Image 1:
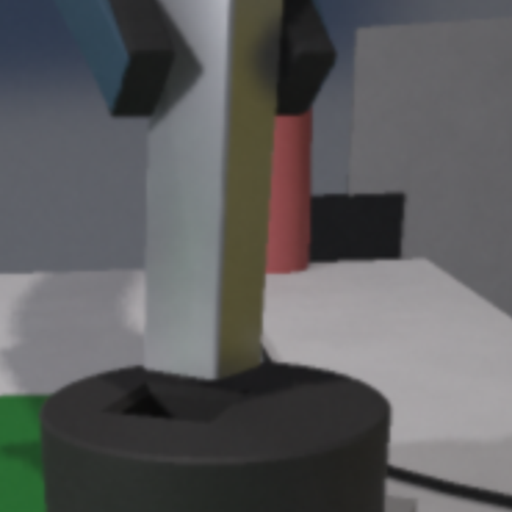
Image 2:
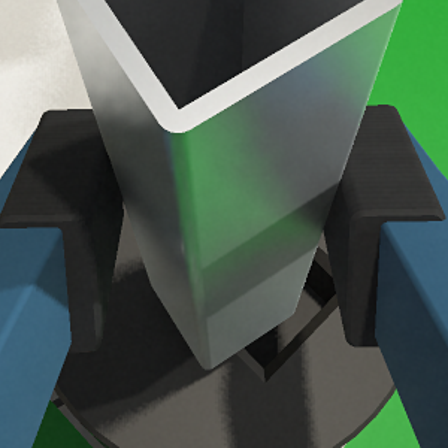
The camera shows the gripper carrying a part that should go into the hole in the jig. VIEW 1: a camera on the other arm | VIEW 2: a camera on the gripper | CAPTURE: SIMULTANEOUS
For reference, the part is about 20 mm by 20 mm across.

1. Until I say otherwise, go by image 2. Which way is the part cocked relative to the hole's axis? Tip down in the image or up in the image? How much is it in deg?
Up, 1°
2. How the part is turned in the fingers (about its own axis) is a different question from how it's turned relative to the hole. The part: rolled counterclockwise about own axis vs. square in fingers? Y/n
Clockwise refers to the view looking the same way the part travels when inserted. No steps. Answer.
Yes
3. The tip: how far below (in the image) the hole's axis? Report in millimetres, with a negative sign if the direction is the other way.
3.6
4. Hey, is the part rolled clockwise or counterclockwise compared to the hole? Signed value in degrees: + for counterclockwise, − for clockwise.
-12
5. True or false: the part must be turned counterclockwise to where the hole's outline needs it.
True
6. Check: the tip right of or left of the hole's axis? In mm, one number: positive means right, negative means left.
-8.1
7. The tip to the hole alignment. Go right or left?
Right
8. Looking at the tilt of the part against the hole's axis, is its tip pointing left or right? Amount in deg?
Right, 3°
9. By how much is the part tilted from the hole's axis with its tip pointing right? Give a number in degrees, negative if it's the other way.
3
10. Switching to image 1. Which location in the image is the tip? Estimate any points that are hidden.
[202, 365]
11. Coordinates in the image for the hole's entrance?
[175, 401]
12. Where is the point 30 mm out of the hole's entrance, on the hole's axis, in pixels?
[174, 266]
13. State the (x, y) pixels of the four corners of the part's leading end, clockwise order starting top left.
[141, 367], [189, 353], [262, 363], [216, 380]
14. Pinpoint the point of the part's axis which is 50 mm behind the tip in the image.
[211, 132]
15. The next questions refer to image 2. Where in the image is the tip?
[222, 295]
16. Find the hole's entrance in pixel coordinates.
[263, 283]
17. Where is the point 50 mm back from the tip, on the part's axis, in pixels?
[221, 221]
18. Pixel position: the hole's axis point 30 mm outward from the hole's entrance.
[278, 242]
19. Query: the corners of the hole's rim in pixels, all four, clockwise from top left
[182, 283], [262, 205], [344, 284], [264, 367]
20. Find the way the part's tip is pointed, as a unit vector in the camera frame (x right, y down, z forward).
[-0.01, 0.39, 0.92]
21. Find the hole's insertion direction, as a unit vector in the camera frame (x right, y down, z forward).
[-0.06, 0.41, 0.91]
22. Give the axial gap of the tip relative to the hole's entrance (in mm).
6.3 mm
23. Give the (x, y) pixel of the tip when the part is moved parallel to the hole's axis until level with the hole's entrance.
[221, 302]
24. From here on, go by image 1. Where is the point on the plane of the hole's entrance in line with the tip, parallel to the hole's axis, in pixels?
[202, 392]
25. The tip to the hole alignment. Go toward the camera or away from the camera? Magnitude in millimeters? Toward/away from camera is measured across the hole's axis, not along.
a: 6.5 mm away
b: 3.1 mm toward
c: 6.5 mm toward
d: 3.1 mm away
c
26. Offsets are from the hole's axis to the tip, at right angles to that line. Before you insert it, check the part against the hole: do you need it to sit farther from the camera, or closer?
Closer
